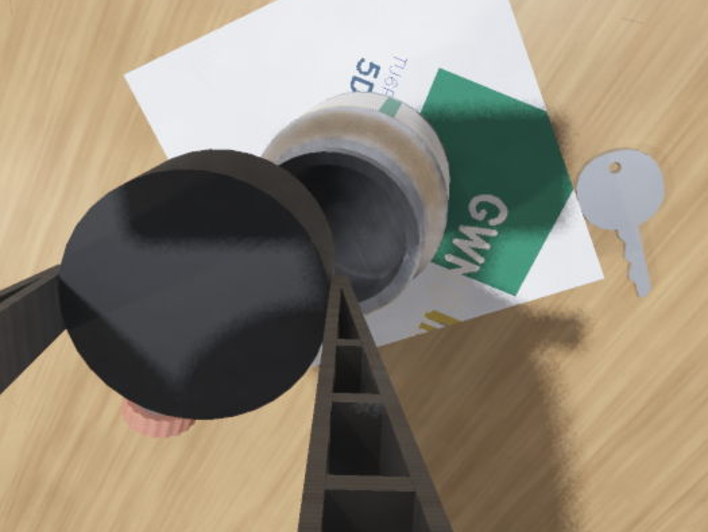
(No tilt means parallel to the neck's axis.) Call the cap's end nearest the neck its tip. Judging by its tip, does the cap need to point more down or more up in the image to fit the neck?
up
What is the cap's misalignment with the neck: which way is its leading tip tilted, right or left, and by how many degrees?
Left, 9 degrees
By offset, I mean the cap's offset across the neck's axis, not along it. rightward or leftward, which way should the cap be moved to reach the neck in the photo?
rightward
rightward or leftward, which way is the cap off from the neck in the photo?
leftward
